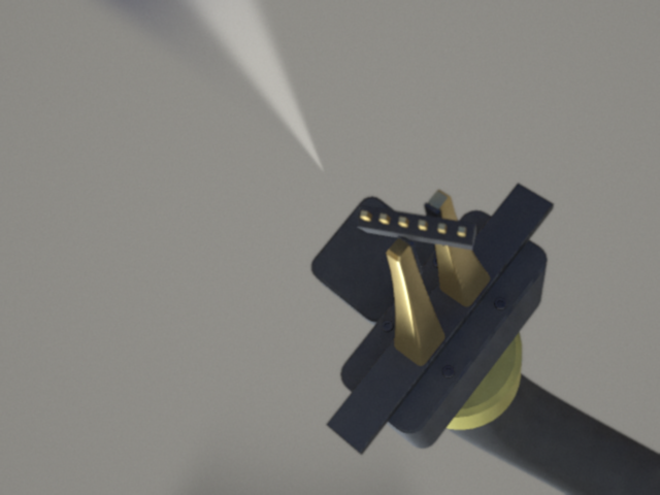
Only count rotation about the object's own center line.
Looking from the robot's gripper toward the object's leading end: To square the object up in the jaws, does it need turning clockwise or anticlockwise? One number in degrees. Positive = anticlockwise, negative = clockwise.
27
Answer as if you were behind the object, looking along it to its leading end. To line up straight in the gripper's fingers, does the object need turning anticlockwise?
yes
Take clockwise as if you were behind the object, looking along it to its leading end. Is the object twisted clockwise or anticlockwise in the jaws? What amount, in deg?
27° clockwise
